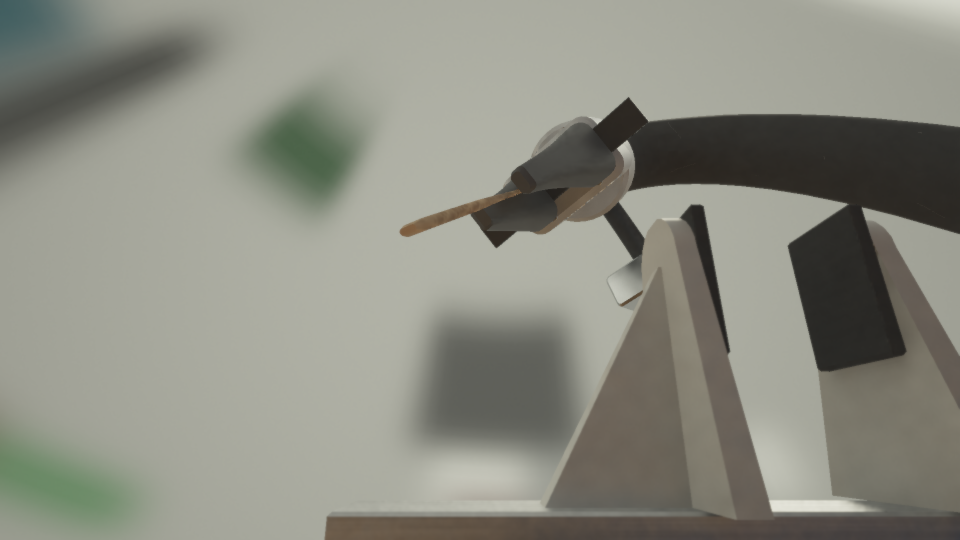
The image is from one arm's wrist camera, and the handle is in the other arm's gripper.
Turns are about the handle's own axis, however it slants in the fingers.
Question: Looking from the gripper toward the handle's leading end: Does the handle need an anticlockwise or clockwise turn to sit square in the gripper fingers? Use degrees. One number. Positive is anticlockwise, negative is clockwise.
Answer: -18
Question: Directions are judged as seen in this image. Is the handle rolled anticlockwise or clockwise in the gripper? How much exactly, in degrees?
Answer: clockwise, 18°
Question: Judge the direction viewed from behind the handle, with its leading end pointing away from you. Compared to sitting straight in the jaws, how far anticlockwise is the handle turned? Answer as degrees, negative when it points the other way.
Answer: +18
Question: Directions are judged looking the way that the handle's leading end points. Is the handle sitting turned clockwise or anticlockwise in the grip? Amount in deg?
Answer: anticlockwise, 18°
